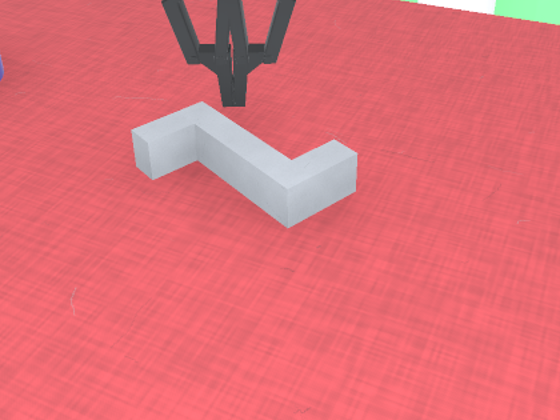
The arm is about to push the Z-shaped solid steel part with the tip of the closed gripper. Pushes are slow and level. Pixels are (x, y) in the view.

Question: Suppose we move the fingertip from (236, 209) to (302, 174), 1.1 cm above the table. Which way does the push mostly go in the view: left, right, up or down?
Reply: right

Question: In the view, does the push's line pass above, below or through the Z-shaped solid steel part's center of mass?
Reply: Below it

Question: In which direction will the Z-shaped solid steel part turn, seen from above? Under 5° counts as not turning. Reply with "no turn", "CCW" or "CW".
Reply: CCW
